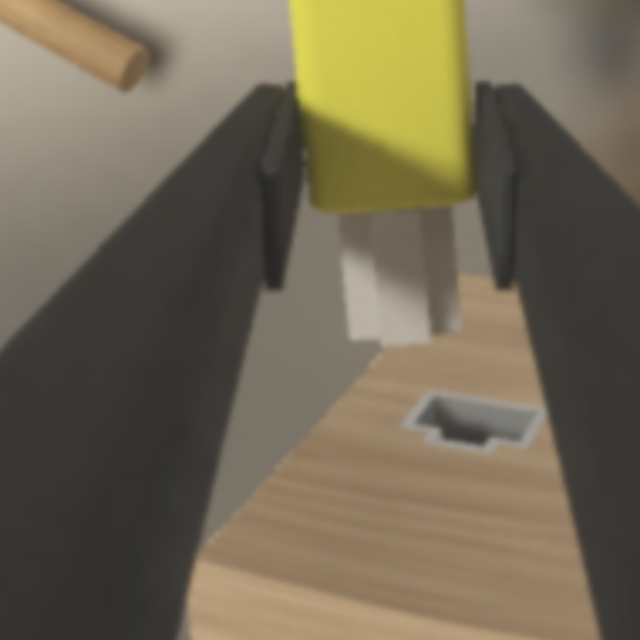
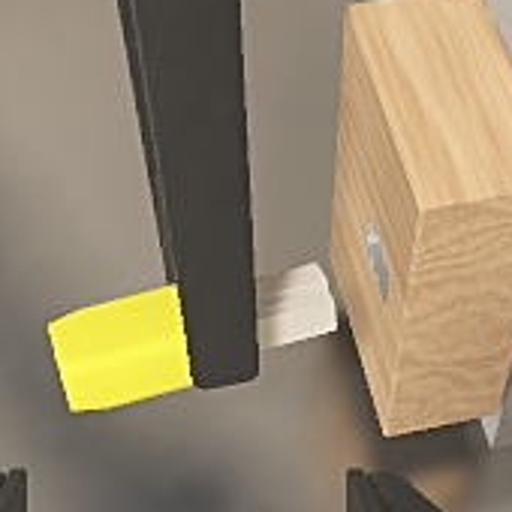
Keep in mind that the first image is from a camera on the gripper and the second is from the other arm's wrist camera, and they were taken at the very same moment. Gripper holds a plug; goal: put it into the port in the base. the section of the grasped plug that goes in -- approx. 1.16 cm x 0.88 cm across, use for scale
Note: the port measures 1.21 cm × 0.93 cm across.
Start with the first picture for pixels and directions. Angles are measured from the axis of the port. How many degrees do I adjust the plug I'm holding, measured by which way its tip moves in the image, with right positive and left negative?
-5°
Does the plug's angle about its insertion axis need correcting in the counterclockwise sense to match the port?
No.
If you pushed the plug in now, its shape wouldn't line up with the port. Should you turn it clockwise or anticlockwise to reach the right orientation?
Turn it clockwise.
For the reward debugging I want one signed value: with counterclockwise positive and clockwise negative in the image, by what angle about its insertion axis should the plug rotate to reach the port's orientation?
-21°
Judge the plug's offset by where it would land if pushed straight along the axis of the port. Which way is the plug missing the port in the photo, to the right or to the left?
It's missing it to the left.
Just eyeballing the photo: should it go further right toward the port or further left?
It should go further right.
